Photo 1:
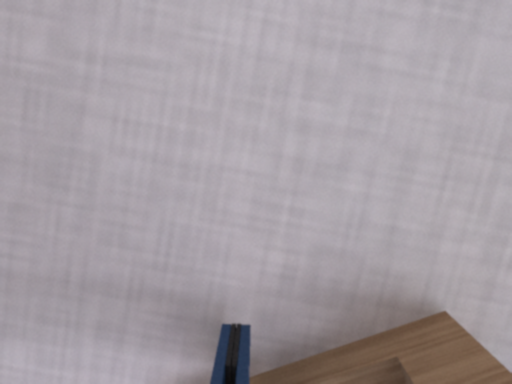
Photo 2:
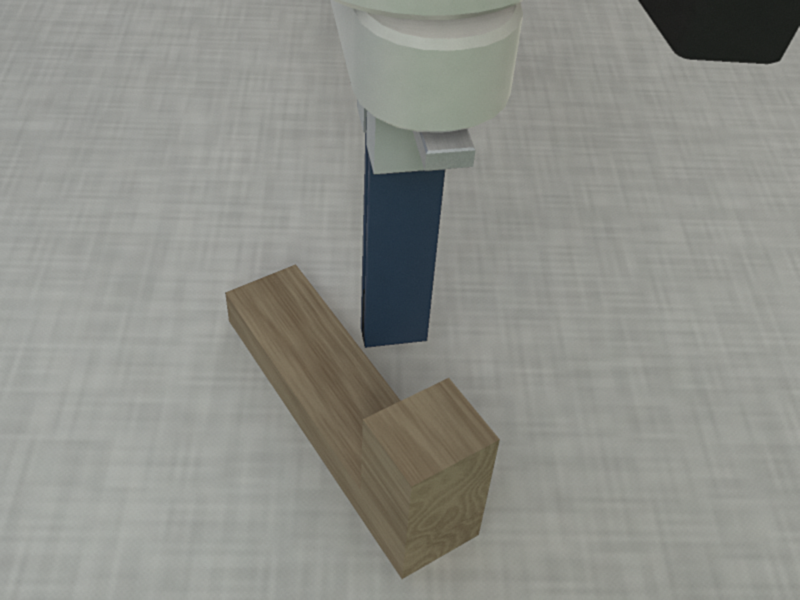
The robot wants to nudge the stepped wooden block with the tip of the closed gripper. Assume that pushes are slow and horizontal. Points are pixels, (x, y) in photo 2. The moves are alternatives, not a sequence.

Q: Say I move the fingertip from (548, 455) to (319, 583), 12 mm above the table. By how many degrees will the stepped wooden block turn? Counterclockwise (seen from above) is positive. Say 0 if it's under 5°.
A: -49

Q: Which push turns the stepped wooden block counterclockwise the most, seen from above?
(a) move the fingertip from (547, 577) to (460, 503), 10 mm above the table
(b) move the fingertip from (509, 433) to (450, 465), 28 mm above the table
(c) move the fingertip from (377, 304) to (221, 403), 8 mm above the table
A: (c)

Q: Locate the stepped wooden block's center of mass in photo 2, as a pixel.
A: (367, 423)

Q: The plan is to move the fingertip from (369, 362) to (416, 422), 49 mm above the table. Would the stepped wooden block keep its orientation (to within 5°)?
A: Yes.

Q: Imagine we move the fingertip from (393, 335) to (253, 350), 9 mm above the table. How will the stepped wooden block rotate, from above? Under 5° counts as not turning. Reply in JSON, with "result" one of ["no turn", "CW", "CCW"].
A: {"result": "CCW"}

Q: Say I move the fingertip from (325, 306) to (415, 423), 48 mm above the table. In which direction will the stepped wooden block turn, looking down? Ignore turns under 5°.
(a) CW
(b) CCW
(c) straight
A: c

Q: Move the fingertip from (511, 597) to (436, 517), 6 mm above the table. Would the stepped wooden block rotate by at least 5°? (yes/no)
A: no

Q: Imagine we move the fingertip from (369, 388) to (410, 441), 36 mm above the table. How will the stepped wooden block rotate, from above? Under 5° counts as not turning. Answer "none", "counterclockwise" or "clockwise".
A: none

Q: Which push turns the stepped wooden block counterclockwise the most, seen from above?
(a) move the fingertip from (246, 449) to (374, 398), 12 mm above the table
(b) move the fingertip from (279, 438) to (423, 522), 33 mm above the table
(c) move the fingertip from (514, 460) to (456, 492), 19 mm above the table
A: (b)

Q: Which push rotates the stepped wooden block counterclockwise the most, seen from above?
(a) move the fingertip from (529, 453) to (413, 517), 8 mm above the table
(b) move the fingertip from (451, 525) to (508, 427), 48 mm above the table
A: (b)
